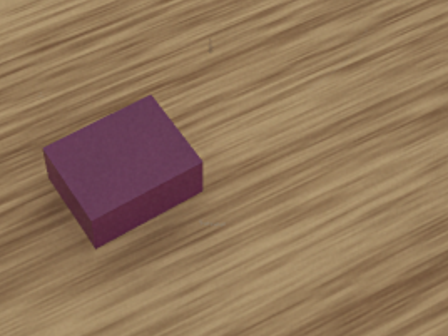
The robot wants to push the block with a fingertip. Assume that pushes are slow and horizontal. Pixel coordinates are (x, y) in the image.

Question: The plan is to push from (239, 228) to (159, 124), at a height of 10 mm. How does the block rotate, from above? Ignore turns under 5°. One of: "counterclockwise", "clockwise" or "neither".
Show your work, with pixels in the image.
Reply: In the image, it goes mostly up.
The center of mass is at (123, 170). Projected to the push's height, it's at (123, 163).
The push's line passes right of the center of mass.
Pushing up, right of the center of mass, turns it counterclockwise.
Answer: counterclockwise
